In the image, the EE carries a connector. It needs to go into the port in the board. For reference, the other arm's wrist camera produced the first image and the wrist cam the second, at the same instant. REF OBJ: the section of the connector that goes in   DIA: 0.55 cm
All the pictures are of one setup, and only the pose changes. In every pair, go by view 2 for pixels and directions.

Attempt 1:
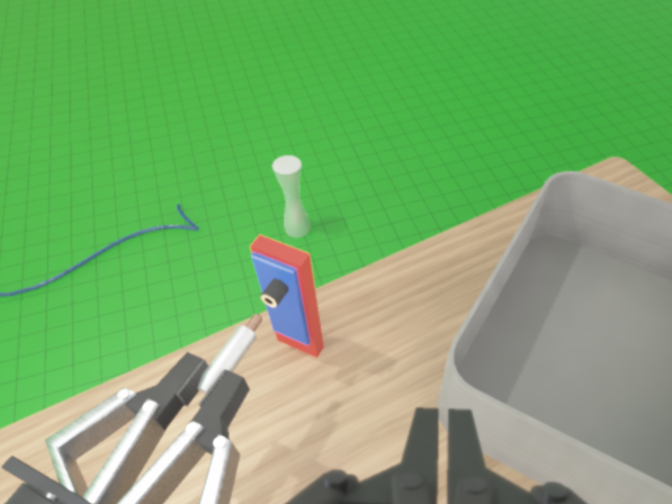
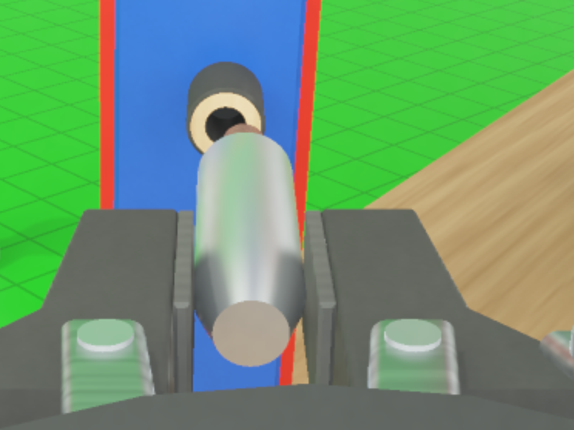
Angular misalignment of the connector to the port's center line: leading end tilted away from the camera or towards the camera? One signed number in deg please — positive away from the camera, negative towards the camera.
-2

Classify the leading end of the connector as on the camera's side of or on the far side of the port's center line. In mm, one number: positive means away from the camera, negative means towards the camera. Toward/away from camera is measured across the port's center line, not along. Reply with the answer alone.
-2.4

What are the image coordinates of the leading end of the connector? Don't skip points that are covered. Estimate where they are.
(243, 141)

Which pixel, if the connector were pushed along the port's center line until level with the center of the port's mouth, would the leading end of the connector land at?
(241, 109)

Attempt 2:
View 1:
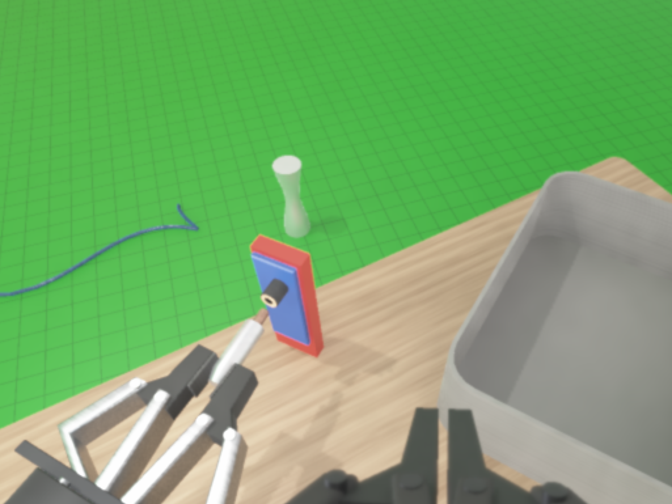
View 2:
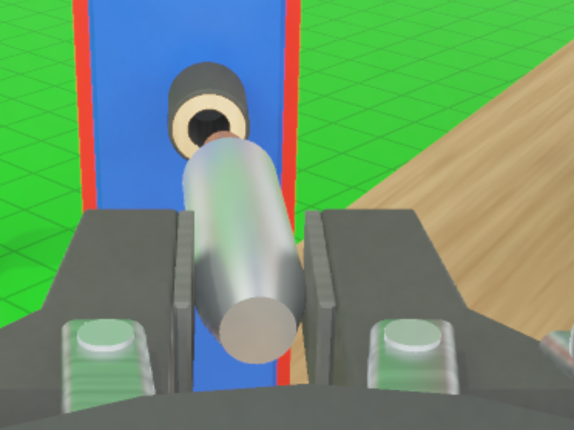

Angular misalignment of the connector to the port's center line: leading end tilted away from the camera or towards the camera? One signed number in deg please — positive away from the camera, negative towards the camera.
0

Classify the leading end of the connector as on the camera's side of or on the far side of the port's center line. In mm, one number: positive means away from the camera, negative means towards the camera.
0.6

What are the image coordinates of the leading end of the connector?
(223, 148)

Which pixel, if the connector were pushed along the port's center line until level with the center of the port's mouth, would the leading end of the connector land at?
(221, 132)

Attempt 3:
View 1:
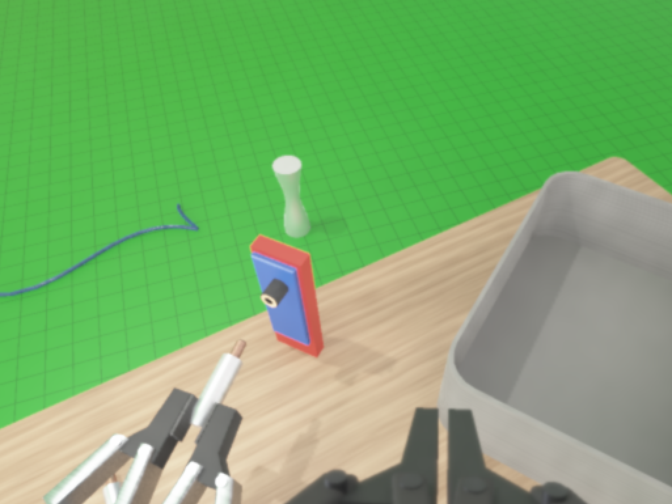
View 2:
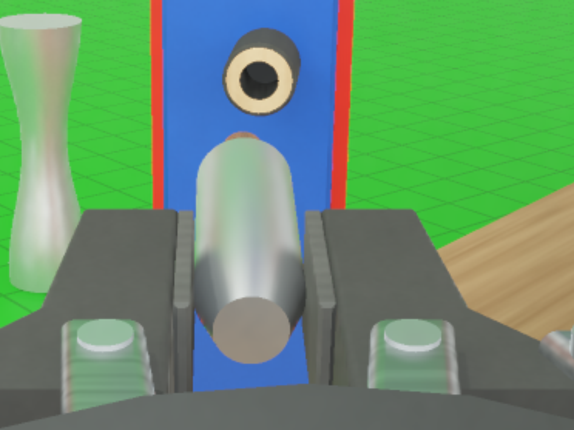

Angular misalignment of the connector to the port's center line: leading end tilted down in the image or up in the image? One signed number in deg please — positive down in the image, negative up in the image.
-6

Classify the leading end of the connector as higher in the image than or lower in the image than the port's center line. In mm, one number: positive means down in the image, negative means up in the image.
3.0

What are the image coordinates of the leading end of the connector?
(242, 149)

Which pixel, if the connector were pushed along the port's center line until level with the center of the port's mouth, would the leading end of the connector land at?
(258, 100)

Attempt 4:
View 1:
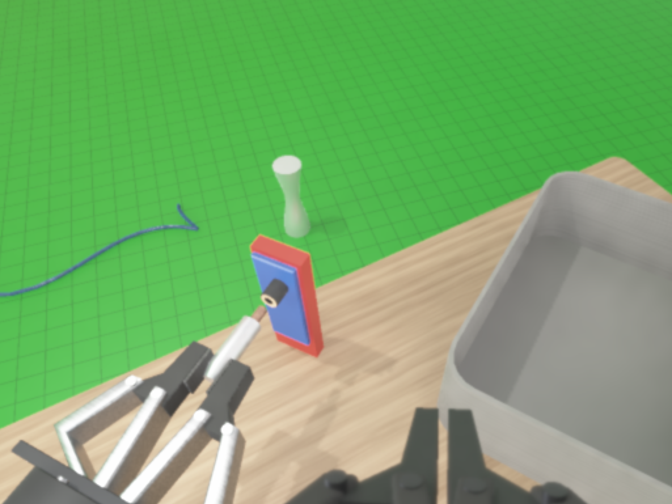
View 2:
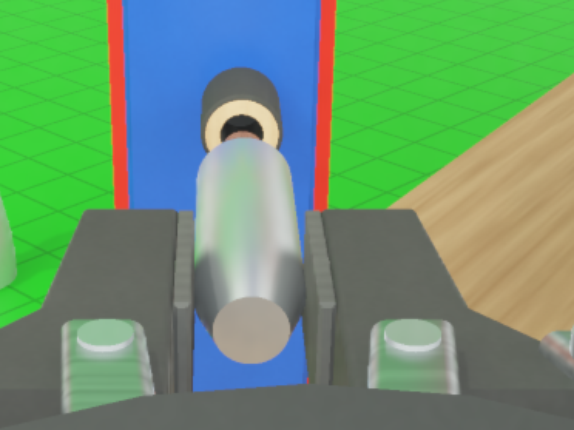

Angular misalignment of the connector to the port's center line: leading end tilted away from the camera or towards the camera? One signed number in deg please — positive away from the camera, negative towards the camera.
0

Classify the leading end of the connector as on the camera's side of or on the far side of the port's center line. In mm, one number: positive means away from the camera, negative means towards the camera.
0.0

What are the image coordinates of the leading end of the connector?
(242, 149)

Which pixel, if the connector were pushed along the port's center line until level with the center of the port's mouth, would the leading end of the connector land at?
(241, 134)

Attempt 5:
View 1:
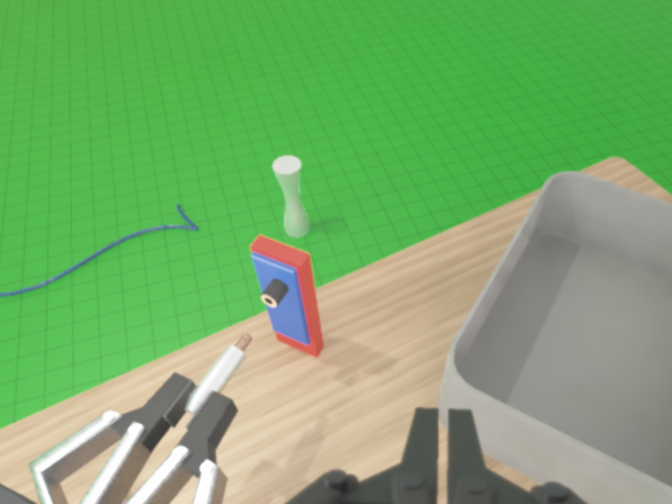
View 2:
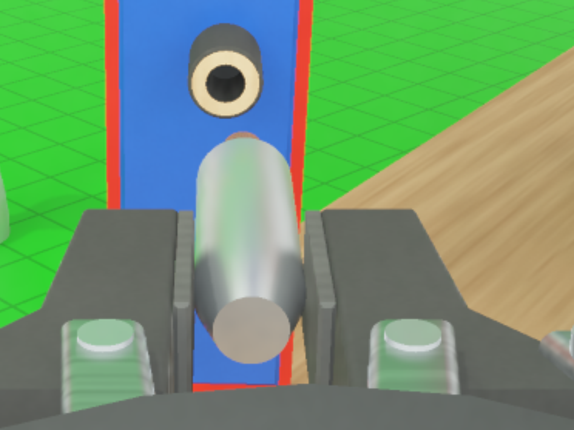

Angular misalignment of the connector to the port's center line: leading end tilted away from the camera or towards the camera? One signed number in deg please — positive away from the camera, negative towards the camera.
0

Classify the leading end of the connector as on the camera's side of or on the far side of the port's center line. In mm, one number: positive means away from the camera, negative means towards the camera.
1.2

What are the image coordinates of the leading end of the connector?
(242, 149)

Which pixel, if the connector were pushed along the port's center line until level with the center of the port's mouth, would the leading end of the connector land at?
(239, 90)

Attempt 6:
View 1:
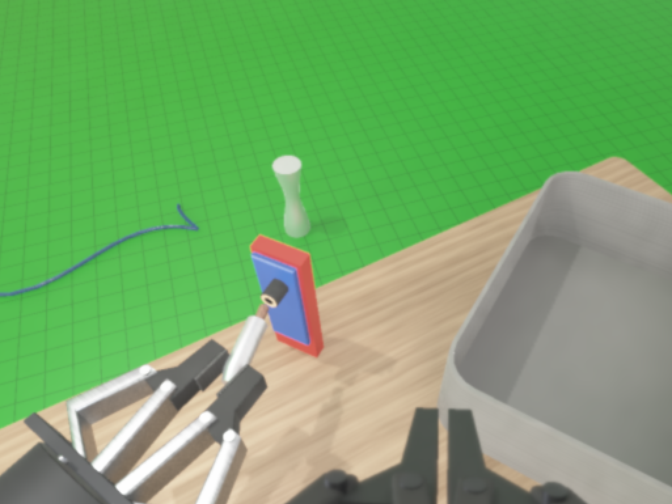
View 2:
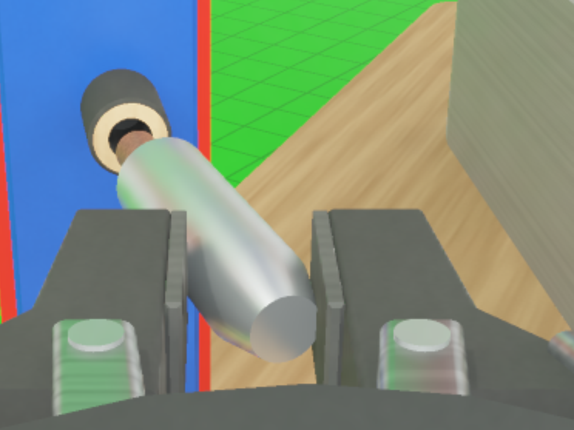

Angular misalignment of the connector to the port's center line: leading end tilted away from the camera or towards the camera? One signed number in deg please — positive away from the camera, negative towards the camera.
-4

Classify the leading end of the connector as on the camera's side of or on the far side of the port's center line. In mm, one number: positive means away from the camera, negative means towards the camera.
-0.1

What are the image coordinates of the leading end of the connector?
(134, 148)

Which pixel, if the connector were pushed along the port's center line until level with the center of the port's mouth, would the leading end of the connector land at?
(131, 138)
